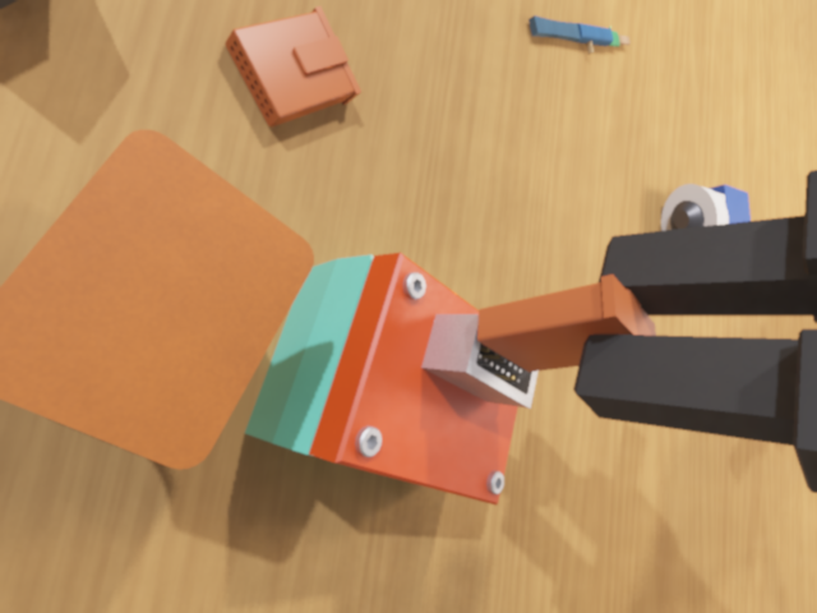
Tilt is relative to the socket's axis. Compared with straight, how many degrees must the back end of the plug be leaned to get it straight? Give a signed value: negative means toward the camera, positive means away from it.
-3°
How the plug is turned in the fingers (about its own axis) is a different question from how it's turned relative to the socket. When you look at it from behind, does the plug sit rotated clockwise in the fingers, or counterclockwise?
counterclockwise
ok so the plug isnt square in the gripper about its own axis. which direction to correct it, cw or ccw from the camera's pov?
cw
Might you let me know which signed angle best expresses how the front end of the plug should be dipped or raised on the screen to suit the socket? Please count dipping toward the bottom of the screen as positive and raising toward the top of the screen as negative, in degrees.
-11°
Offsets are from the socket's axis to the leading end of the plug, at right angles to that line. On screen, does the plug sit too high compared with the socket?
Yes
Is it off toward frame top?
Yes
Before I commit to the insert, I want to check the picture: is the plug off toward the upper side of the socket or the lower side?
It's off toward the upper side in the picture.
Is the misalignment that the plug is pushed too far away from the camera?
No
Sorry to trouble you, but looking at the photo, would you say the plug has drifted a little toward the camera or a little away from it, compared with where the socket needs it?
toward
